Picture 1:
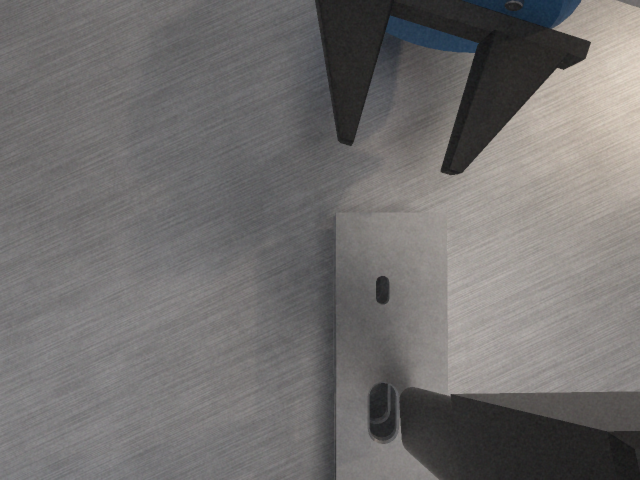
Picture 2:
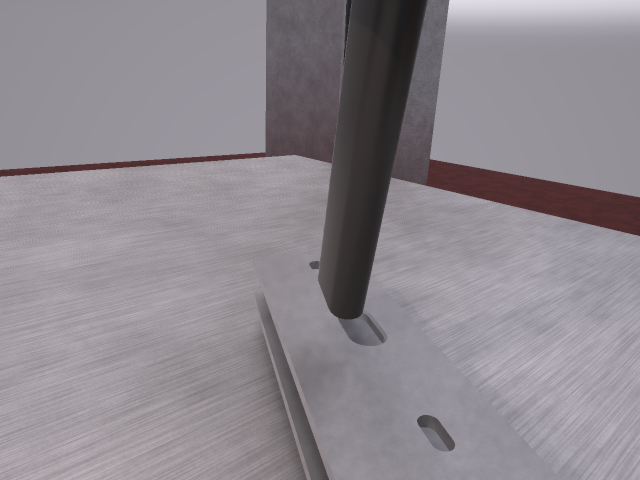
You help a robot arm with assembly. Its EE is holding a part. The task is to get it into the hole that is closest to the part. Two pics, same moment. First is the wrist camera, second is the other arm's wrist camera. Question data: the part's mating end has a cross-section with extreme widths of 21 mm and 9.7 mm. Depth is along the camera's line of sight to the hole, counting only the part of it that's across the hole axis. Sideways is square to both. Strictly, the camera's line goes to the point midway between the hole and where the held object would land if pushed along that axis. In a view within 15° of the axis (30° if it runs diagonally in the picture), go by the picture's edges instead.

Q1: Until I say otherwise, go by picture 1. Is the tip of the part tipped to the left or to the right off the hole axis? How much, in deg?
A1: Left, 8°

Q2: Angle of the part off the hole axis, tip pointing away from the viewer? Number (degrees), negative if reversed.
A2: 14

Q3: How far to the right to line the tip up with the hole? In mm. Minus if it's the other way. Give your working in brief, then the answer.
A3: Tip at (414, 420), hole at (383, 412)
Gap along the axis ≈ 12.9 mm
Pushed straight in, it lands at (405, 404)
Its miss has a component of 23.6 px to the right
Scale that way ≈ 2.72 px/mm
Offset = 23.6 / 2.72 = 8.7 mm
=> -8.7
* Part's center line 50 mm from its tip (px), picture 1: (478, 455)
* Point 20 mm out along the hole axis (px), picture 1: (394, 439)
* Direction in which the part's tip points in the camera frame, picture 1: [-0.04, 0.29, 0.96]
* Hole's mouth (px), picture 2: (360, 325)
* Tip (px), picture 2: (339, 292)
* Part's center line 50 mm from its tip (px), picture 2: (368, 119)
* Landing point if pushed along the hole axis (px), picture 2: (337, 333)

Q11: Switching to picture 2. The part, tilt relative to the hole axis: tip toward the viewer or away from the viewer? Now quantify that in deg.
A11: Away, 16°

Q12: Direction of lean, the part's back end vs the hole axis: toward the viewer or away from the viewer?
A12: Toward

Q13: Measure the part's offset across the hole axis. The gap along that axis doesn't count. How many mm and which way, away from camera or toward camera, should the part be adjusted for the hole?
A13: 5.7 mm away from the camera.

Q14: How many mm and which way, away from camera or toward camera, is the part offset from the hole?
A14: 5.7 mm toward the camera.
